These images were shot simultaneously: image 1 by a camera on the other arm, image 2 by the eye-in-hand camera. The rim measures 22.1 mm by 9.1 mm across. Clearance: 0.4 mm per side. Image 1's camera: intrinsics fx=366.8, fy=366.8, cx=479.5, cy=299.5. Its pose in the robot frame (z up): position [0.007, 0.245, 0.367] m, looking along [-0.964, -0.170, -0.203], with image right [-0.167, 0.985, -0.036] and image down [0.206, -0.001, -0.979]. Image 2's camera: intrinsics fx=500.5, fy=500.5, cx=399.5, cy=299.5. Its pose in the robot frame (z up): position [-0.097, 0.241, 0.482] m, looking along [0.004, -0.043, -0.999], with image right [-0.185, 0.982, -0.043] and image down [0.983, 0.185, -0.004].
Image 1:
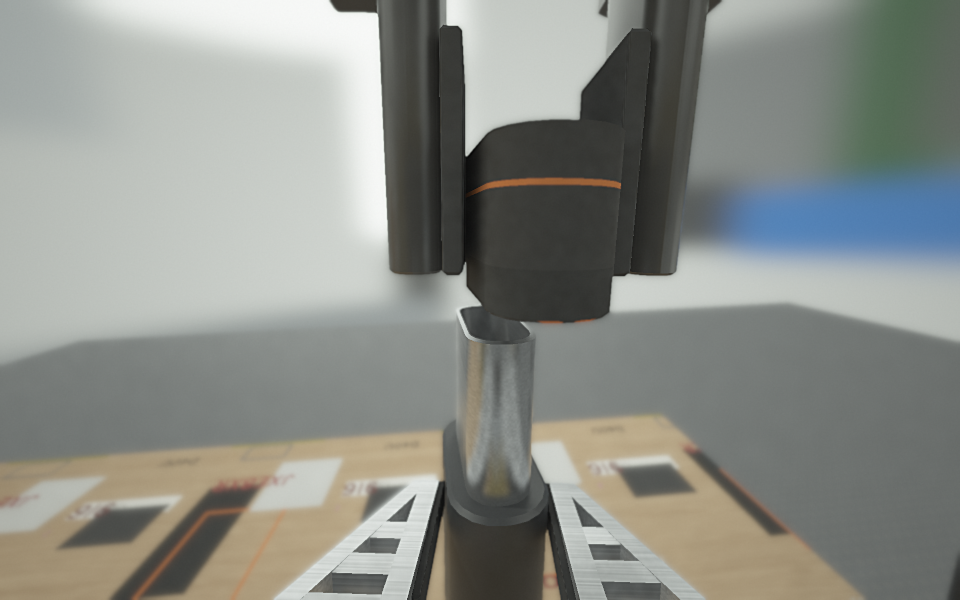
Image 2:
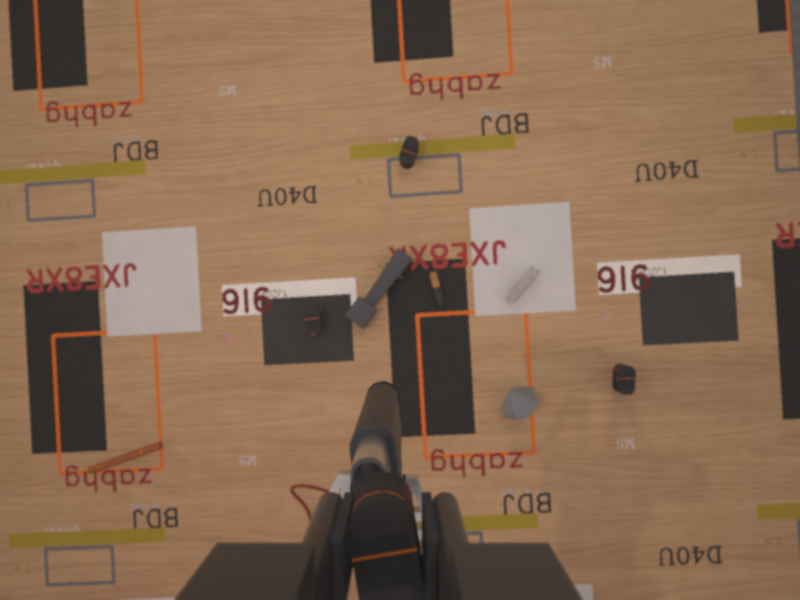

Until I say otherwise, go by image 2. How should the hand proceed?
Move the gripped cover 4.9 mm left and 4.1 mm towards the camera. Then guide it straight on.
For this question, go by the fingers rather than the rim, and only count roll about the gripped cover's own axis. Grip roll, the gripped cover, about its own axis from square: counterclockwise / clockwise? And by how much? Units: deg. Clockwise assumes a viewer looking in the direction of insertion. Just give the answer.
counterclockwise, 9.6°
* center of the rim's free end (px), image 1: [490, 320]
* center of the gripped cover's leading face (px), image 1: [526, 296]
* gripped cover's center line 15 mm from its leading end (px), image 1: [530, 177]
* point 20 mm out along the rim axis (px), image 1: [492, 177]
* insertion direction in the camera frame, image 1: [-0.01, 0.98, 0.21]
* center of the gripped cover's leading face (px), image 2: [388, 525]
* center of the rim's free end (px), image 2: [371, 499]
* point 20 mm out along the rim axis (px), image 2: [366, 536]
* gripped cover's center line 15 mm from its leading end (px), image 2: [386, 556]
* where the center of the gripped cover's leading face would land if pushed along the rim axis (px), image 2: [388, 517]
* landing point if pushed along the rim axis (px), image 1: [525, 329]
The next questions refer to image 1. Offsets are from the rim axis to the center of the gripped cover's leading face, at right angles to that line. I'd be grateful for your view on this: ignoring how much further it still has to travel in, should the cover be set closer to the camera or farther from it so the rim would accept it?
farther
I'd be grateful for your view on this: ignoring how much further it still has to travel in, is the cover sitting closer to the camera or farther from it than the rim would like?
closer
